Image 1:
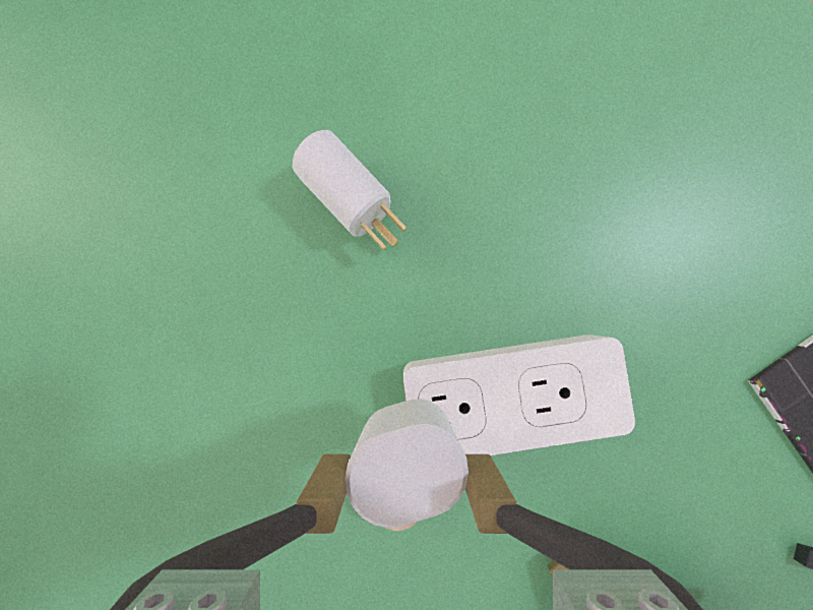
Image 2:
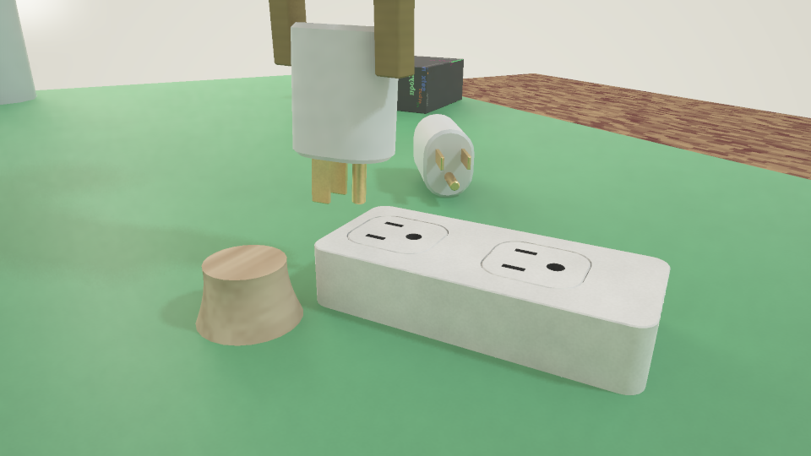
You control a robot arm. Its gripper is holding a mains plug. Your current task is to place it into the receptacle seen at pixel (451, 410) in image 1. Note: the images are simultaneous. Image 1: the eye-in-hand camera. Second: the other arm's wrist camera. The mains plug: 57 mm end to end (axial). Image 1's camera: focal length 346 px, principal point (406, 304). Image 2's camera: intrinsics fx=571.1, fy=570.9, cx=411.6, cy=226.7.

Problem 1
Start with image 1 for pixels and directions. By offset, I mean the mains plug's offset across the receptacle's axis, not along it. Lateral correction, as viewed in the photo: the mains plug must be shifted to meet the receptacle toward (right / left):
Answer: Right
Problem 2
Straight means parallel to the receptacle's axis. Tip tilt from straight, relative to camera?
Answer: 3° away from the camera.
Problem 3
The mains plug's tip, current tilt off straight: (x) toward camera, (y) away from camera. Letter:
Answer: y
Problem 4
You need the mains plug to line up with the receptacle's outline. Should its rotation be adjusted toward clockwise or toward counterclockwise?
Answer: It should be adjusted toward clockwise.
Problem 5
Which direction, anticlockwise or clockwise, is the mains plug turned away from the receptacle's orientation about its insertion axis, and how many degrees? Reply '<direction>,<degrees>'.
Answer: anticlockwise,7
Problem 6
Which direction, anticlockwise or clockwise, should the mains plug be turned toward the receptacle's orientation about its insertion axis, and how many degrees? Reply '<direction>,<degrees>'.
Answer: clockwise,7
